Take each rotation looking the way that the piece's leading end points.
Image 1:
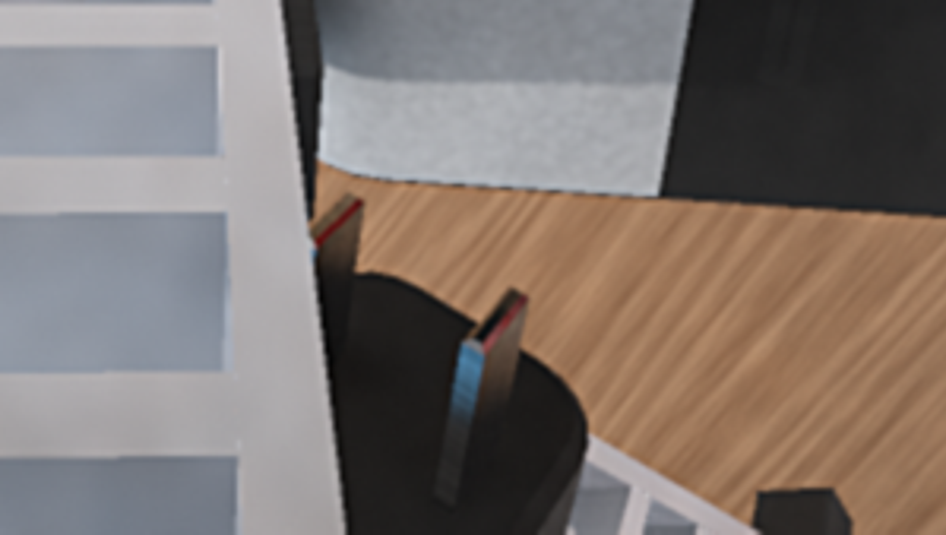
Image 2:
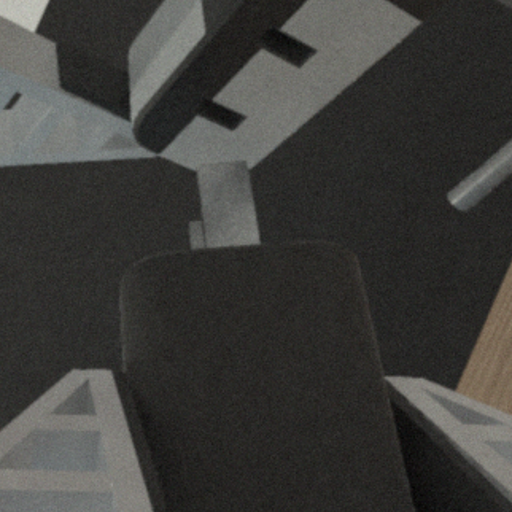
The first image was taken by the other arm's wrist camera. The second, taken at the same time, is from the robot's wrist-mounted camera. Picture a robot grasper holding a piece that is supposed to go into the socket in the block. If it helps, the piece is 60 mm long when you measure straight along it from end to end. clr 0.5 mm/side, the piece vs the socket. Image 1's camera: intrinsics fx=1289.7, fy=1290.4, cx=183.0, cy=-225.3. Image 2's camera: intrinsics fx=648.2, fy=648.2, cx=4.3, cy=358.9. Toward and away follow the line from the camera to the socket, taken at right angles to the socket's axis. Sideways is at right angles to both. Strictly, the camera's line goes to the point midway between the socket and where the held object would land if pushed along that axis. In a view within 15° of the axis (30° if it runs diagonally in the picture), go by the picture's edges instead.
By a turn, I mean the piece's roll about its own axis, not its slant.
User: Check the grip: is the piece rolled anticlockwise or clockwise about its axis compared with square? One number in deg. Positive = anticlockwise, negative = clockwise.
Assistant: +10
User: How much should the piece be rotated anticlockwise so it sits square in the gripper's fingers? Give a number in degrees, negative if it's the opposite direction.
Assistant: -10
